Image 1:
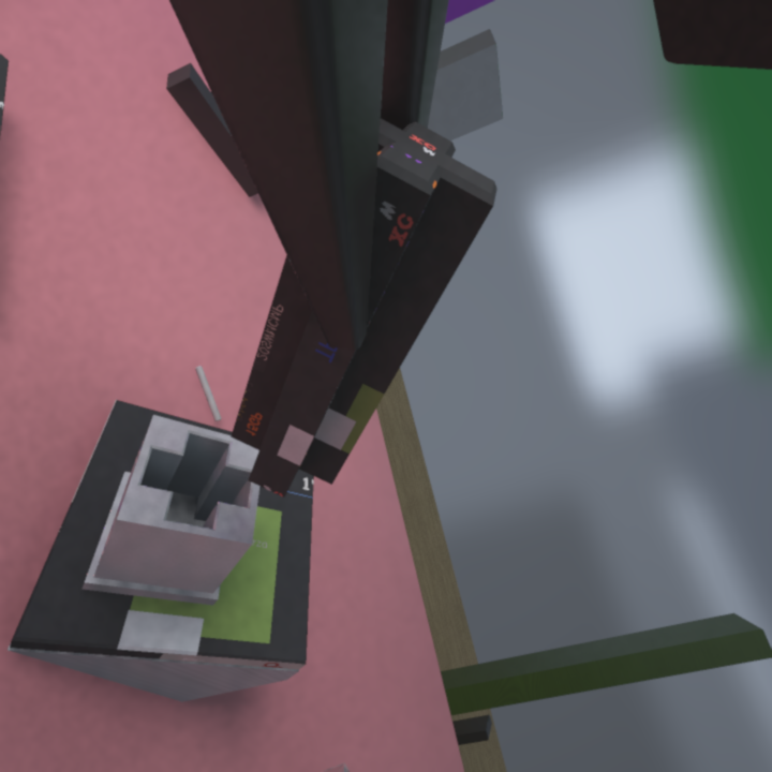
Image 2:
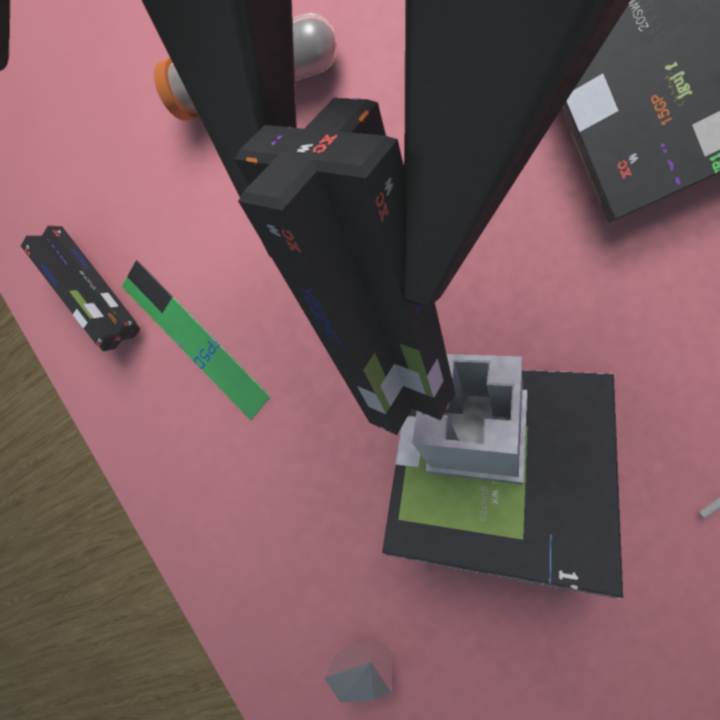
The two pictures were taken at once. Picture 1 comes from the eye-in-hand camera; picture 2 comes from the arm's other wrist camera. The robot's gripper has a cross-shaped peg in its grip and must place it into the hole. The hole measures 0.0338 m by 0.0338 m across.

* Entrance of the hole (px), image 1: (201,477)
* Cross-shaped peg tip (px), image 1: (288,450)
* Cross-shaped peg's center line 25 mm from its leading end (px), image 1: (314,390)
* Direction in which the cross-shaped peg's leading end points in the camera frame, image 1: [-0.40, 0.67, 0.62]
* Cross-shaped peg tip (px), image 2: (406,392)
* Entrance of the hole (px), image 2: (467,399)
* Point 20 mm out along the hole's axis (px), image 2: (461,380)
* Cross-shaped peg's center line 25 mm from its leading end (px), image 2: (389,347)
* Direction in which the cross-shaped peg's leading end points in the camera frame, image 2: [0.26, 0.55, 0.79]
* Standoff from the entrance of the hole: 42 mm
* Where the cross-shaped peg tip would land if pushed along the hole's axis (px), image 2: (430,430)
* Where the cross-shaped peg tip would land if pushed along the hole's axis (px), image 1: (237,521)
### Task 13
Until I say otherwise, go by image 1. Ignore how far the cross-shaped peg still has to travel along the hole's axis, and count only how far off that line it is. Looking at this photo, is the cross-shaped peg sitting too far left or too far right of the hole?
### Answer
It's sitting too far right.
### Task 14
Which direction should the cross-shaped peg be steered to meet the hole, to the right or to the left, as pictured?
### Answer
It should be steered to the left.
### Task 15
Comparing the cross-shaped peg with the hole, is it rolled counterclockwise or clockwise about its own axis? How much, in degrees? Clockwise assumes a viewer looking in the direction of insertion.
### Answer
Clockwise, 19 deg
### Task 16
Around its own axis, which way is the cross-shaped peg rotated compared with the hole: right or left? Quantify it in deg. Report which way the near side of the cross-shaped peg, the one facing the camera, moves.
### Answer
Left, 19 deg
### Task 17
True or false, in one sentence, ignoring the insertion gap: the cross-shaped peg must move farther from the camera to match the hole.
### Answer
True, it must move farther from the camera.
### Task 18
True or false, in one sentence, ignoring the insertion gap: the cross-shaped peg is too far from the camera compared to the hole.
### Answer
False, it is not too far from the camera.
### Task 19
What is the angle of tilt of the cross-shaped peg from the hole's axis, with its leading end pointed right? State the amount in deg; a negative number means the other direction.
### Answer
8
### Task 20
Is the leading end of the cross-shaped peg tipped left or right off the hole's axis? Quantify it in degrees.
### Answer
Right, 8 deg
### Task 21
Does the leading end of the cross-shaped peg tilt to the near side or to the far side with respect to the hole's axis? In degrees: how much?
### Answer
Far side, 2 deg
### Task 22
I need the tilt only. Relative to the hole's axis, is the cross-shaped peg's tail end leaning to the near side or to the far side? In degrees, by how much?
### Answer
Near side, 2 deg
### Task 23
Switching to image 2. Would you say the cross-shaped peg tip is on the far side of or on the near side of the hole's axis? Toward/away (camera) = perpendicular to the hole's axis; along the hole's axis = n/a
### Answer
Near side
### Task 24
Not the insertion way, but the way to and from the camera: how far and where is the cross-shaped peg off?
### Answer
6 mm too close to the camera
